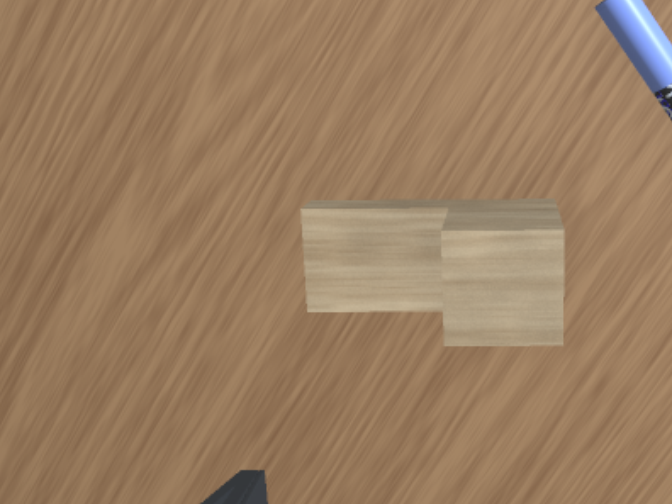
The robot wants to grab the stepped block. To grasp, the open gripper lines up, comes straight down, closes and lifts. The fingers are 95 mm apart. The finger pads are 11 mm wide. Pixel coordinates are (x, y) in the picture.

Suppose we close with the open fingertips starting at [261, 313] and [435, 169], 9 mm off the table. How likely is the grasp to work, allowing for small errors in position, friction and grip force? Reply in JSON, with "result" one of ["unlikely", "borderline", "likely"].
{"result": "unlikely"}
